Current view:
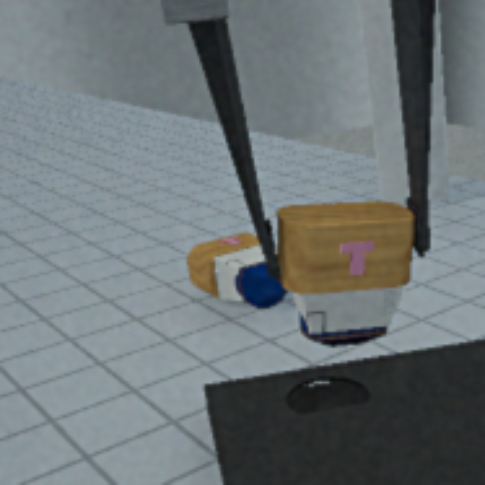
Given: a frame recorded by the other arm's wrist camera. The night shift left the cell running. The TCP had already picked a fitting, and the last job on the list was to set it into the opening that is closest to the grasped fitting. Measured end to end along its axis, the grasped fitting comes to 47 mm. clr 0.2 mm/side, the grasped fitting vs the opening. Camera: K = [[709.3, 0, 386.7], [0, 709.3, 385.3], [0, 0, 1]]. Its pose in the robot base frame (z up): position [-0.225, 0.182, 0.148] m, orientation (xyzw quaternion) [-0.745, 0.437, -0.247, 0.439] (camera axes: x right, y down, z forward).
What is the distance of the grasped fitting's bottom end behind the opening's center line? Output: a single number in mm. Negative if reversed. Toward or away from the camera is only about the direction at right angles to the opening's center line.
-2.0
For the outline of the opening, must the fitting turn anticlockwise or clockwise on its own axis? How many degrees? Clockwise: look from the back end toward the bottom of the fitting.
Clockwise, 2°
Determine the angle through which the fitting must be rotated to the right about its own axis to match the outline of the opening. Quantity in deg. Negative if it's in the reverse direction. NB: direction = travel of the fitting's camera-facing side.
-2
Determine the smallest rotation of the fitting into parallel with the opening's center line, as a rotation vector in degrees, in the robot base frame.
[-3, -2, 0]
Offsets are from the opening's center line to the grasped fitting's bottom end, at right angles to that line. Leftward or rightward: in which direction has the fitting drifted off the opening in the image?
Rightward
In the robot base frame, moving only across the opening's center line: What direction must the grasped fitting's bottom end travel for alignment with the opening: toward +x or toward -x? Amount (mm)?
-x, 2.4 mm
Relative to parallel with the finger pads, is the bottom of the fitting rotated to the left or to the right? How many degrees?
Left, 9°
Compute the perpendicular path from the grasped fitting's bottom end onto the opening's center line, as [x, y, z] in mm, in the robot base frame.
[-2.4, 6.9, 0.0]
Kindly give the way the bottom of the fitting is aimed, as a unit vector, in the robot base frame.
[-0.04, 0.05, -1.00]
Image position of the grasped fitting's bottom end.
(343, 340)
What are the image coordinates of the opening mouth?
(328, 396)
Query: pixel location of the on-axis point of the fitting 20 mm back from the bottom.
(344, 289)
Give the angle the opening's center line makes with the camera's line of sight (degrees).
60°
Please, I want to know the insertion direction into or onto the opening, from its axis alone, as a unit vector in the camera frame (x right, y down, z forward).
[0.02, 0.87, 0.49]
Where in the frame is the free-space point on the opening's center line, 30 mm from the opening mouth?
(323, 325)
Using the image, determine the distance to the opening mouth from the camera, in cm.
27.3 cm
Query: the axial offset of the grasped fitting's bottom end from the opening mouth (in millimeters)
24.3 mm
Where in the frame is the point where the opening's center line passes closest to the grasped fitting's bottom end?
(324, 339)
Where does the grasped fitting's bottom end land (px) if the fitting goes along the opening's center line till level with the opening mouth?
(346, 398)
